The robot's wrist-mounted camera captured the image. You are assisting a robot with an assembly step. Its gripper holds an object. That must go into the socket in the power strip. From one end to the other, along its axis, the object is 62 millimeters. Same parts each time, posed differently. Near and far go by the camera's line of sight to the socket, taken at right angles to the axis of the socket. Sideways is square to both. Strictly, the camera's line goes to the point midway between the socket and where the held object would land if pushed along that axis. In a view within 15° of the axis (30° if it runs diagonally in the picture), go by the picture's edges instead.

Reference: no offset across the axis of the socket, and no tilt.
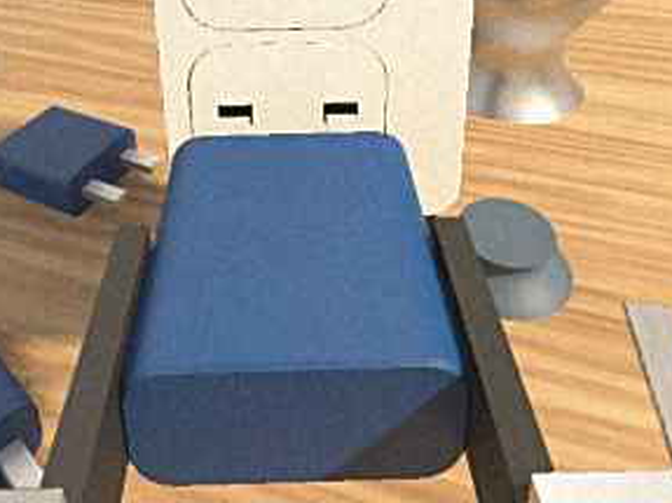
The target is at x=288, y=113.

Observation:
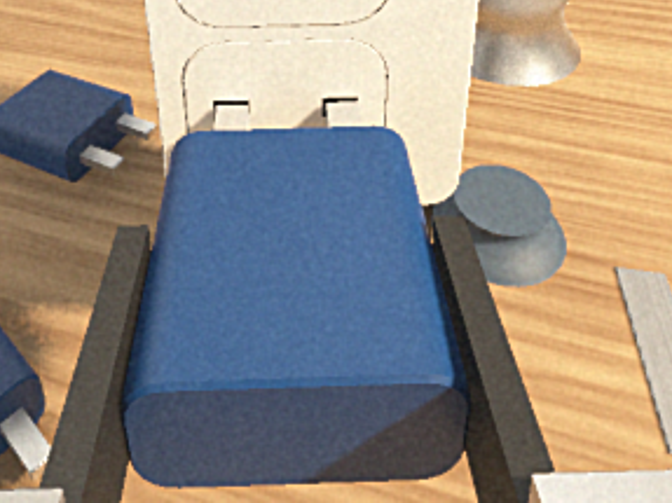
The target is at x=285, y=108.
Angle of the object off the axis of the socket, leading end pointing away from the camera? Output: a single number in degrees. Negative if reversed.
0.4
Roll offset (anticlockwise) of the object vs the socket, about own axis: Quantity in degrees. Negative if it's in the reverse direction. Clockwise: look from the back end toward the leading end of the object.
0.0
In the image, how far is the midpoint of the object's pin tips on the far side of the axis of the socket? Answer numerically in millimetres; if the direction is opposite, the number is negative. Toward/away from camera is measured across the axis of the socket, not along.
0

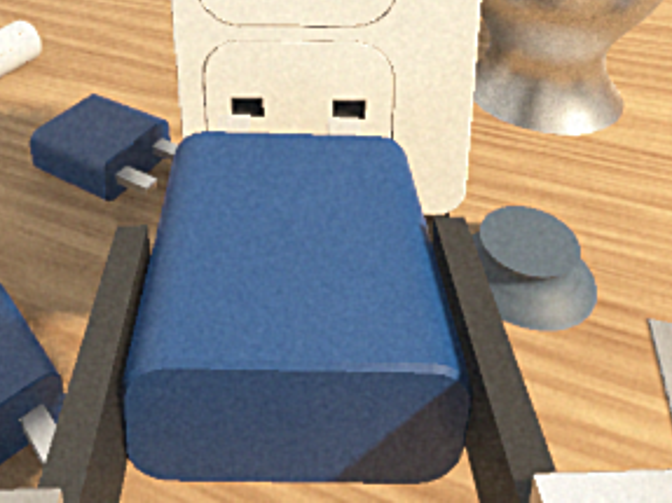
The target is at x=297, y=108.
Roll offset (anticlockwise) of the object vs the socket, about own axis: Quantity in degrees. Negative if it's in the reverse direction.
-3.7
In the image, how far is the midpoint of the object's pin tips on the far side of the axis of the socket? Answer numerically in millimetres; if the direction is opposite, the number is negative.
-2

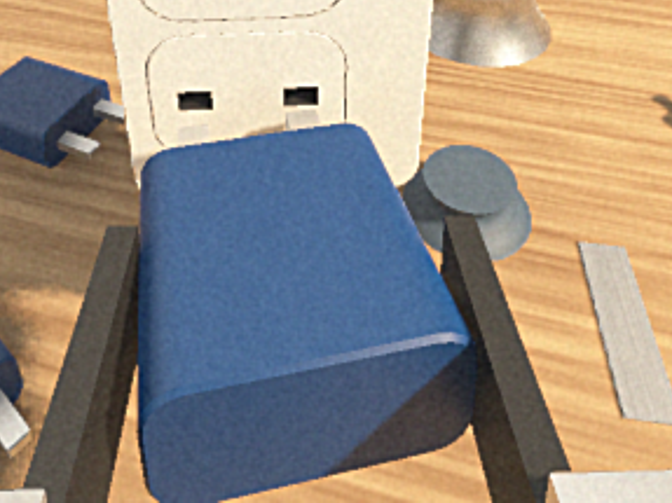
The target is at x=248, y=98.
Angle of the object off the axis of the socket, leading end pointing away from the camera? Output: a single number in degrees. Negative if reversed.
6.9
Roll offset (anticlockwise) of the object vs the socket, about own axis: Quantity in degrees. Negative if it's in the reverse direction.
0.0
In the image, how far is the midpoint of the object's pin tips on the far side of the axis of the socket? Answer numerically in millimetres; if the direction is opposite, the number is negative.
3

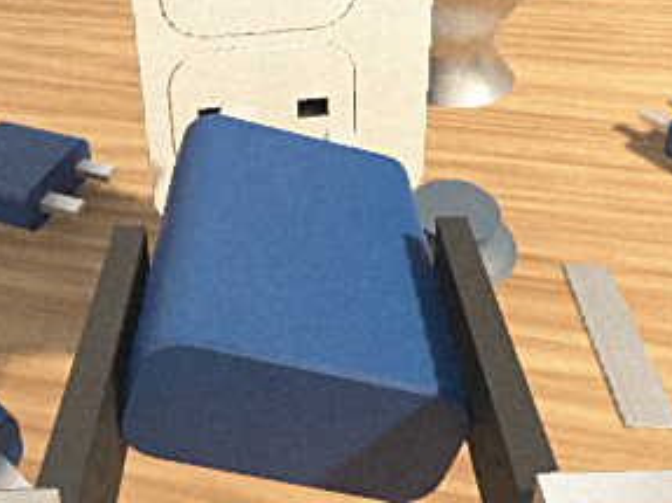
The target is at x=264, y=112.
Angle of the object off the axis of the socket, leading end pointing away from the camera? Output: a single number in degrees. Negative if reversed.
1.3
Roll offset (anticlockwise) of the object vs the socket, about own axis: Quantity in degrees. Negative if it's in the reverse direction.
-18.1
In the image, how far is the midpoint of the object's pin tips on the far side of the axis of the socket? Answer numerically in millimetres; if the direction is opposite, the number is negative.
-4

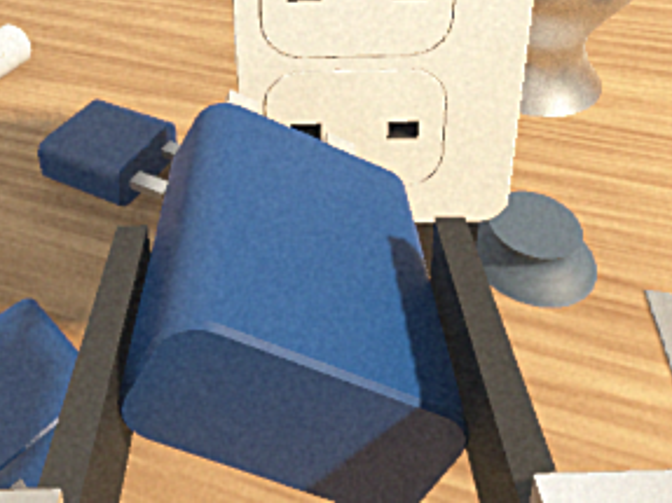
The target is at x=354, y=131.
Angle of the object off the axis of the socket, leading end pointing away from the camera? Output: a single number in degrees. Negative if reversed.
2.2
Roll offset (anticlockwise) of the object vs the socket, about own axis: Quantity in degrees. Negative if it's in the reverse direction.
-28.7
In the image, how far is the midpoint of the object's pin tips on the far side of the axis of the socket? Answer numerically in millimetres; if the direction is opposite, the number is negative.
-13

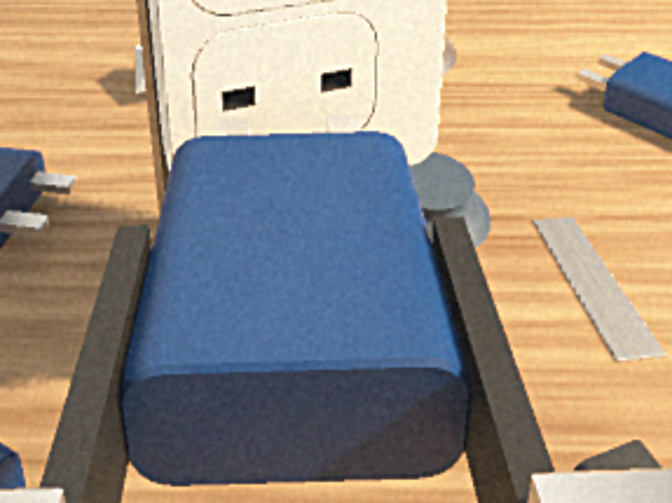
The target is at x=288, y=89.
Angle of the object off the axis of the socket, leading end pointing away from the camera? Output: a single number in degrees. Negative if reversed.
6.9
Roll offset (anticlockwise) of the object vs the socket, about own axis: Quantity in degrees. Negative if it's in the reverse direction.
0.0
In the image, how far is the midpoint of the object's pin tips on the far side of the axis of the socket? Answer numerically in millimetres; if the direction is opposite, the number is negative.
1

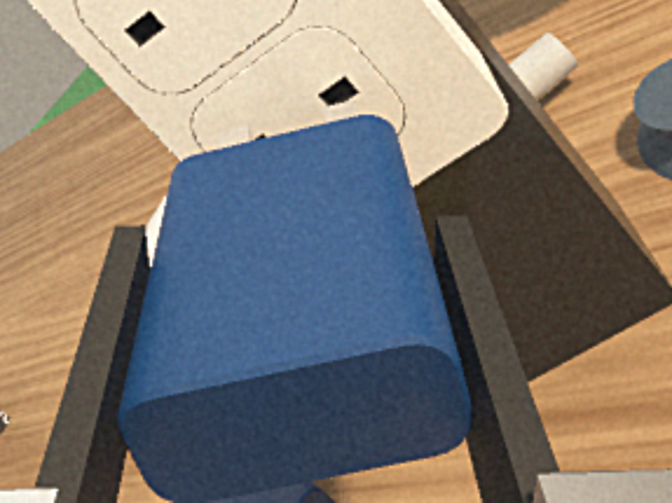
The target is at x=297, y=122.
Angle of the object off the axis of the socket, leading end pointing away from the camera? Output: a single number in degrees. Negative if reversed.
-3.1
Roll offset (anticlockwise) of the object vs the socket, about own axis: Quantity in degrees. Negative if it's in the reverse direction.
-23.9
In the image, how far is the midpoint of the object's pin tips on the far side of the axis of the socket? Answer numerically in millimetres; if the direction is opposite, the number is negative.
-2
